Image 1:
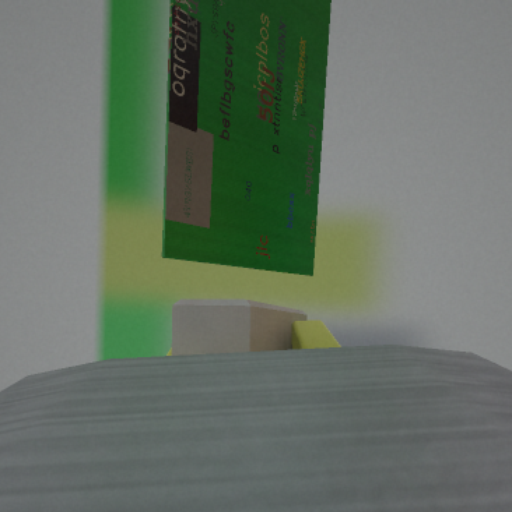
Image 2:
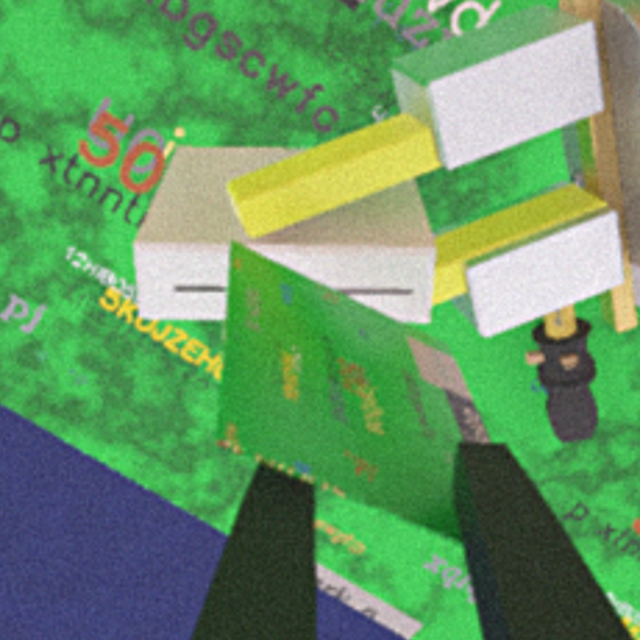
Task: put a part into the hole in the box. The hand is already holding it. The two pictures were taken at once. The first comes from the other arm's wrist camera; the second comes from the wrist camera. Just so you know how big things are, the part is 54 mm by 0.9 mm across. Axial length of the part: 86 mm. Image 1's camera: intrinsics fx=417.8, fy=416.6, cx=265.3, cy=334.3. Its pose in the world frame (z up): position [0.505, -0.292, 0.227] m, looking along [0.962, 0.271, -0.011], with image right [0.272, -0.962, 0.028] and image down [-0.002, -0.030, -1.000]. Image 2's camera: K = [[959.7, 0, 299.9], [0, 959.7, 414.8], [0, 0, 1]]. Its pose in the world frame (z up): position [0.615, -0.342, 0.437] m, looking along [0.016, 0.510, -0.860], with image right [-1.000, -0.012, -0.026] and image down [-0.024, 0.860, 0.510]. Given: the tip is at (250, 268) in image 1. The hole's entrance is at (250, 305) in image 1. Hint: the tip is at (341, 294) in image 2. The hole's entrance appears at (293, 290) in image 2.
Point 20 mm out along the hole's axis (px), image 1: (252, 237)
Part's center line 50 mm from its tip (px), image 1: (261, 69)
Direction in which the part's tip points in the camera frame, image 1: [-0.06, 0.99, 0.09]
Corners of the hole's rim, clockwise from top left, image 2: (176, 285), (410, 288), (409, 295), (176, 291)
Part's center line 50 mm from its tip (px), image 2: (366, 398)
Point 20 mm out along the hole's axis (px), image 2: (291, 328)
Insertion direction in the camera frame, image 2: [0.01, -0.51, 0.86]
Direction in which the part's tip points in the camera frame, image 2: [-0.04, -0.47, 0.88]
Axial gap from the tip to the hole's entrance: 9.4 mm
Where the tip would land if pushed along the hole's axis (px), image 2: (340, 278)
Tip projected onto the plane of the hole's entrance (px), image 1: (249, 304)
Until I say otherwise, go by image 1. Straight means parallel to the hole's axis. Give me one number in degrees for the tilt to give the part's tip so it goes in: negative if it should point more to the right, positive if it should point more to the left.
-2°
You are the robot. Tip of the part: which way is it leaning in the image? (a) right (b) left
b
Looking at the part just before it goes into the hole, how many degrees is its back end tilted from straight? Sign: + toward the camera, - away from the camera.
+4°
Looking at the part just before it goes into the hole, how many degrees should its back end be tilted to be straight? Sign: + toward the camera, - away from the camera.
-4°
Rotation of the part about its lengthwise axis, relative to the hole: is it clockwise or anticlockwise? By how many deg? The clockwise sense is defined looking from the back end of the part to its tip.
Clockwise, 27°
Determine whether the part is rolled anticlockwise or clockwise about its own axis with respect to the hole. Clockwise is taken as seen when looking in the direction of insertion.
Clockwise
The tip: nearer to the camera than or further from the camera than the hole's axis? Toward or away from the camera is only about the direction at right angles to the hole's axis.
Nearer
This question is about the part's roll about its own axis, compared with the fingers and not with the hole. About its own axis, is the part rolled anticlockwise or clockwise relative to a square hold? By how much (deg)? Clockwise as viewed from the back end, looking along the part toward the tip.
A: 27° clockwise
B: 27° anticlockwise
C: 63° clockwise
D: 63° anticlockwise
A
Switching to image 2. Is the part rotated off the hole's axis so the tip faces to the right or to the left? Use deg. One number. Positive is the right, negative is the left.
-3
